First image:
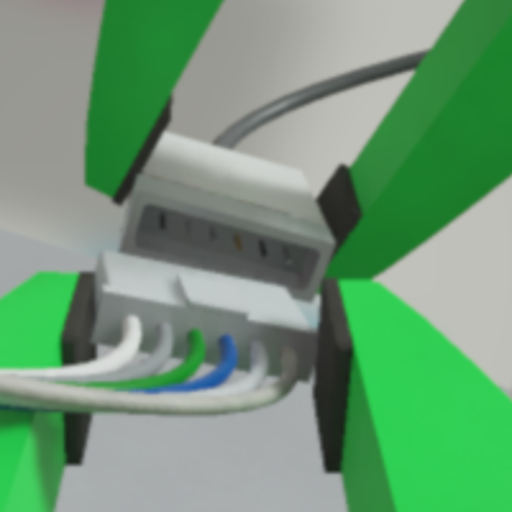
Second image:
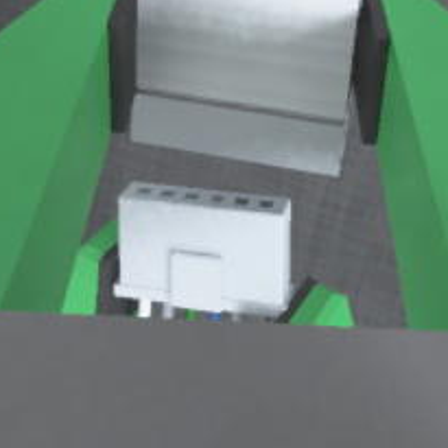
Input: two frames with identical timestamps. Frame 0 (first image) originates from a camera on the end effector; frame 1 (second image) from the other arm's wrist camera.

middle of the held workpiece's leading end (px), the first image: (189, 289)
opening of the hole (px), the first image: (227, 248)
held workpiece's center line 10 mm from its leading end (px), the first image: (200, 315)
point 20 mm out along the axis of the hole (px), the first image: (238, 302)
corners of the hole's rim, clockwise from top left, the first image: (144, 202), (322, 250), (306, 292), (131, 246)
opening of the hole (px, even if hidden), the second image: (239, 142)
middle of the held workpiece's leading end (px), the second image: (204, 197)
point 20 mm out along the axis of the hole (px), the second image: (231, 252)
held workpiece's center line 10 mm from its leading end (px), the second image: (204, 253)
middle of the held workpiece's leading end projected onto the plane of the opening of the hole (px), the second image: (209, 128)
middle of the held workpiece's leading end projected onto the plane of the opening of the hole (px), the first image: (186, 256)

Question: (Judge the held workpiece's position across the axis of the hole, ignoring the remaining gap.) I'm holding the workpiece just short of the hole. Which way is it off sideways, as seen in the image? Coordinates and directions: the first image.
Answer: Left.

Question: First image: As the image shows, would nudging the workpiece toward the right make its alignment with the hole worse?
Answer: No

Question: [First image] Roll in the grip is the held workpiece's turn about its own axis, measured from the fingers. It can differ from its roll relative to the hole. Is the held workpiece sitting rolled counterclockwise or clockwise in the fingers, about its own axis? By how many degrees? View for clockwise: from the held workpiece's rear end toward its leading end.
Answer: clockwise, 14.1 degrees

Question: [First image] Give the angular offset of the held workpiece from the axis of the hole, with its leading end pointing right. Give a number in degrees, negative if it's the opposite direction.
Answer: -6.8

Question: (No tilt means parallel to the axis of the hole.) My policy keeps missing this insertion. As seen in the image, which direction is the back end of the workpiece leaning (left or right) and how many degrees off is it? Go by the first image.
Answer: Right, 6.8 degrees

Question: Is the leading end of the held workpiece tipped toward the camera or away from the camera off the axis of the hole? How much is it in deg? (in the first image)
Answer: away, 2.5 degrees

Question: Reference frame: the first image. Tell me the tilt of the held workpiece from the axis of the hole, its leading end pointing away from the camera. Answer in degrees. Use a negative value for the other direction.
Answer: 2.5

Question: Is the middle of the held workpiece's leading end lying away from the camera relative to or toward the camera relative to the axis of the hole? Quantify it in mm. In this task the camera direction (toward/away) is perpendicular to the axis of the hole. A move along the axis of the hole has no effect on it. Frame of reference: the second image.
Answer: away, 4 mm
